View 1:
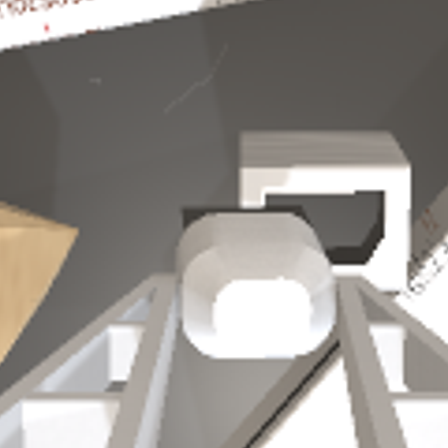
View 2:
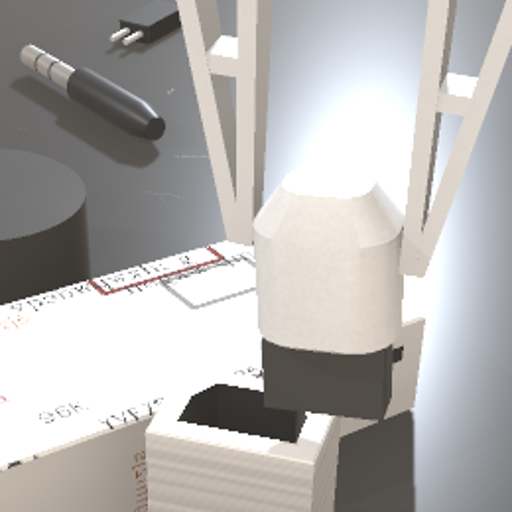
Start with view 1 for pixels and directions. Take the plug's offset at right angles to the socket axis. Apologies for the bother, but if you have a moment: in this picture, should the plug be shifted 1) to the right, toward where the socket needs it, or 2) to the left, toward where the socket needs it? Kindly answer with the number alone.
1
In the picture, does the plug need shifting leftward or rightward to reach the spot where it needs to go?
It needs shifting rightward.
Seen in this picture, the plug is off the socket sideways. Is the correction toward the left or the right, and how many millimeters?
Toward the right, 14.4 mm
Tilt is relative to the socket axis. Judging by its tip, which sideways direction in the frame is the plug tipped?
Left
